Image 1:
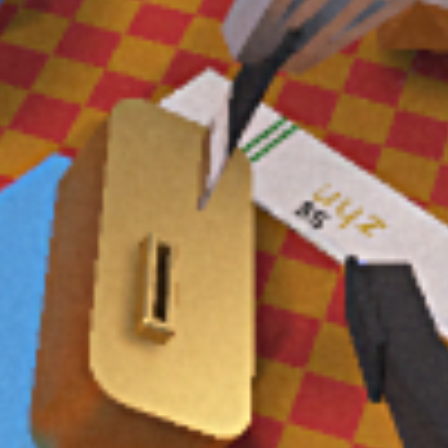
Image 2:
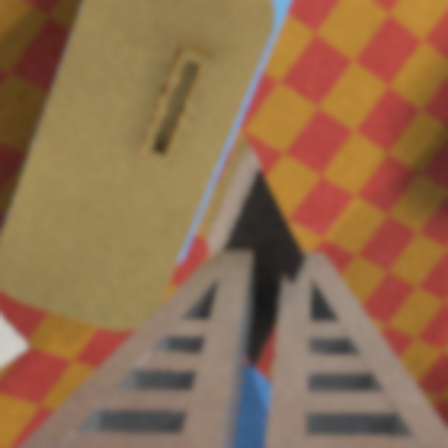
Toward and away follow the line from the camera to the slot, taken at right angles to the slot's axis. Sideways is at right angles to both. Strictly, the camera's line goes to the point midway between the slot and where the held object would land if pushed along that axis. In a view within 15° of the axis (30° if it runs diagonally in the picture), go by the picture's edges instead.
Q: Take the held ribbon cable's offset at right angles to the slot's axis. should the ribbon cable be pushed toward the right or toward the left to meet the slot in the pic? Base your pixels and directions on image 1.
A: toward the right
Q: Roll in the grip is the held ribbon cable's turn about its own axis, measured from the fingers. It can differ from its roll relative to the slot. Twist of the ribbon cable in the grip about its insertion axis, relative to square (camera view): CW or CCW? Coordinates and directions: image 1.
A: CW
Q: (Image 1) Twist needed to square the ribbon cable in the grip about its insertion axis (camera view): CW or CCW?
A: CCW
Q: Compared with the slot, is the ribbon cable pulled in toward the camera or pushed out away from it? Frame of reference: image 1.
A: Pulled in
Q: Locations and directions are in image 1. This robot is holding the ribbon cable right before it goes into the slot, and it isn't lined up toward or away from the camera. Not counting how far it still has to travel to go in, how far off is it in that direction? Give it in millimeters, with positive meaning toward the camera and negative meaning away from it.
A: +3.9 mm
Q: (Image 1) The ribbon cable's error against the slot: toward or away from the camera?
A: Toward
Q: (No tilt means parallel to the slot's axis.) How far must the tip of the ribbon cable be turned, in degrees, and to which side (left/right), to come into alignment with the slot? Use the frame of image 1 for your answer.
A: 8 degrees, left
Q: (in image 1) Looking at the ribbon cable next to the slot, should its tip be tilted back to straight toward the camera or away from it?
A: Its tip should be tilted back toward the camera.
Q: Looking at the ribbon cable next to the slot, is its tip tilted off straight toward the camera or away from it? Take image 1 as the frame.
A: Its tip is tilted off away from the camera.
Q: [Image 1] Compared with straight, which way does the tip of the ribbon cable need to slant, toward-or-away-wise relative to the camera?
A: Toward the camera
